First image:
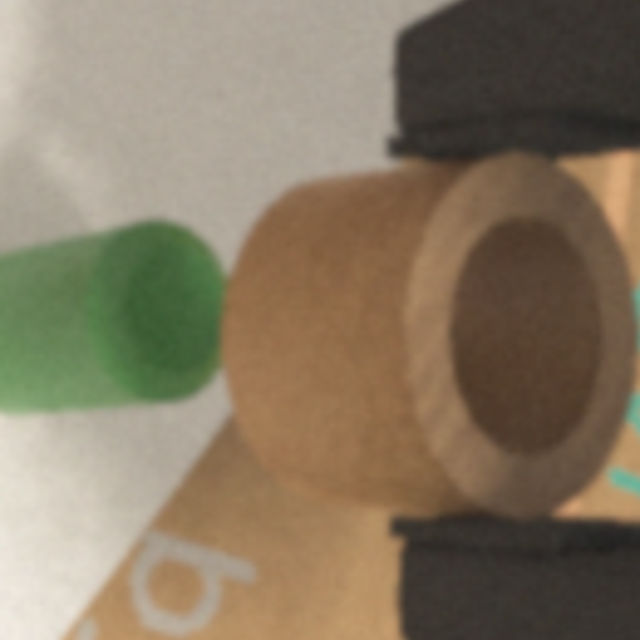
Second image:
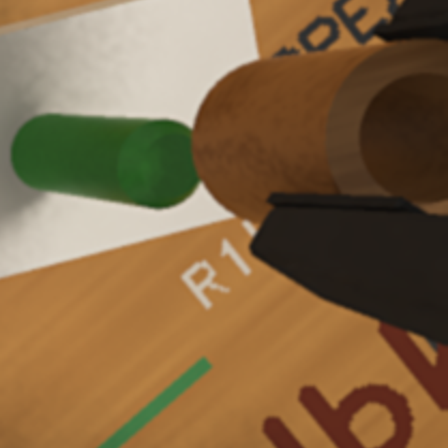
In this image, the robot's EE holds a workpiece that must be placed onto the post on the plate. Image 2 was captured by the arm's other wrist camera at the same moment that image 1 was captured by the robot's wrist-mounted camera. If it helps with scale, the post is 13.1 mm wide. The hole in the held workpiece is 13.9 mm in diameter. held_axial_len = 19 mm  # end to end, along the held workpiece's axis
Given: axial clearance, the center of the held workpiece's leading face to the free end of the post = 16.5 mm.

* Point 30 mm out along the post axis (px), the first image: (420, 271)
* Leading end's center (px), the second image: (274, 142)
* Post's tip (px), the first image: (176, 309)
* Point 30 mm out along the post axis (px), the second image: (387, 188)
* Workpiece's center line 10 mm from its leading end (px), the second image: (349, 140)
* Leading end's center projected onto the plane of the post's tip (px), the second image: (169, 134)
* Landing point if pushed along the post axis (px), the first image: (211, 355)
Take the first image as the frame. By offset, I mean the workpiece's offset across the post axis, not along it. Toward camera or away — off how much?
2.6 mm away from the camera.
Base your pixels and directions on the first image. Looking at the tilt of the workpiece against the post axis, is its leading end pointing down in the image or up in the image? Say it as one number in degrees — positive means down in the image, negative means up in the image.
-3
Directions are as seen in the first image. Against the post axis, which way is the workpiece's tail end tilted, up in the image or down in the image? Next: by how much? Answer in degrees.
3 deg down
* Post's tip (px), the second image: (172, 165)
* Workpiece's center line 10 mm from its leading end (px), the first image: (436, 338)
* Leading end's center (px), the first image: (338, 341)
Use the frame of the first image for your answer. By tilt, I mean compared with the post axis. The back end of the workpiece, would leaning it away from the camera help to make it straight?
No
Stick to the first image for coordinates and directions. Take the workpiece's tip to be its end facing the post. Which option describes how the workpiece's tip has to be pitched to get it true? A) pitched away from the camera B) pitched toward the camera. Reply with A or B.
A
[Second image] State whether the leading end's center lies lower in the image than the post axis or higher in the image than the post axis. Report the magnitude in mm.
4.3 mm higher
